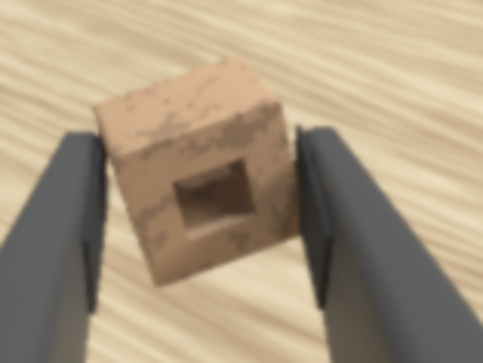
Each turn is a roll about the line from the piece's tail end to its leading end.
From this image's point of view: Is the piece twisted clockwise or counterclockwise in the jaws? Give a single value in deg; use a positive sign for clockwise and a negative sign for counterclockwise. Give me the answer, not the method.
-13
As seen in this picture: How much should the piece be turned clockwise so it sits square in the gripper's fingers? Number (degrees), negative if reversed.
13
